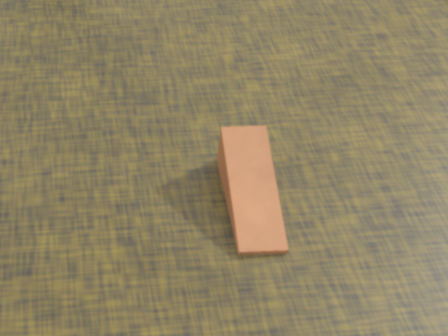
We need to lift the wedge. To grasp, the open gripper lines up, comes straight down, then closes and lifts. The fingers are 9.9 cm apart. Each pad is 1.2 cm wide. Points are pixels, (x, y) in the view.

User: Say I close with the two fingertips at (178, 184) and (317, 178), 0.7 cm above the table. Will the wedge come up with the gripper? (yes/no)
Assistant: yes
